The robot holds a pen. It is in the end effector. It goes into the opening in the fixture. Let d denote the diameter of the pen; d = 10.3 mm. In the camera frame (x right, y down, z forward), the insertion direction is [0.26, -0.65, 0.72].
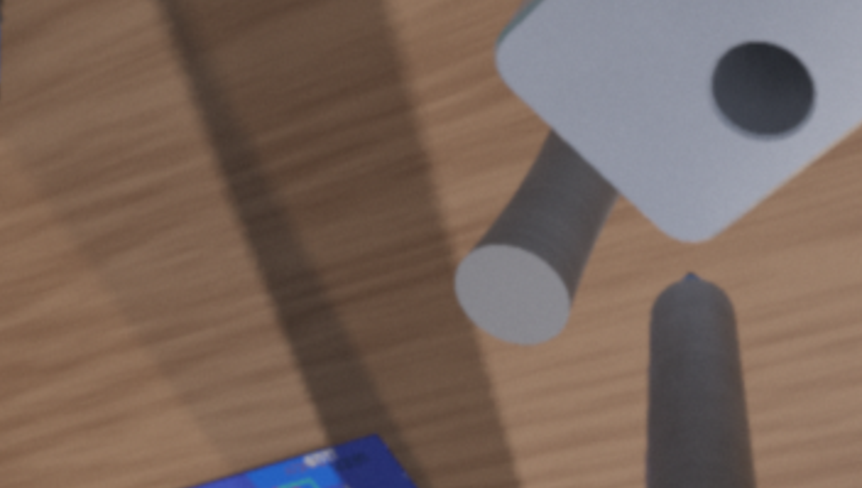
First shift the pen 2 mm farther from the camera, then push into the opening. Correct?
No. That move goes the wrong way. Tilt the pen's rear end 7° left and 24° farther from the camera, pivoting on its leading end. Move the pen 2 mm closer to the camera. Then slide it straight in.
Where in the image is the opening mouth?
(761, 91)
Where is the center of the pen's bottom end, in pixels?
(690, 275)
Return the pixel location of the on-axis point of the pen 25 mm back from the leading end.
(693, 337)
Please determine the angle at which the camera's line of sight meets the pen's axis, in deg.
16
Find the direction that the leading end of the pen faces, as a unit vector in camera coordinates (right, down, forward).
[0.01, -0.38, 0.92]
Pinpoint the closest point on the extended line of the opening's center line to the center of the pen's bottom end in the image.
(686, 259)
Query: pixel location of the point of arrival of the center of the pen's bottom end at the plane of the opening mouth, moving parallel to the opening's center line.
(763, 106)
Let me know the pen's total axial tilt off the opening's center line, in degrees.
25
